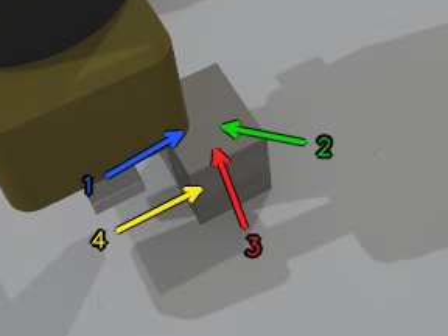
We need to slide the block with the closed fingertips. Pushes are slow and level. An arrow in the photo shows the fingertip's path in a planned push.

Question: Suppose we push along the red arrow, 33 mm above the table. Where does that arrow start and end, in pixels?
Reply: From [244, 226] to [216, 150]

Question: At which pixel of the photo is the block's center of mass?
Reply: [208, 143]

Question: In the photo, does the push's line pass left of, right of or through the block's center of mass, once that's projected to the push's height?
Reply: Through it

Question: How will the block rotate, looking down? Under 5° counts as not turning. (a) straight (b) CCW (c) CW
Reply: a
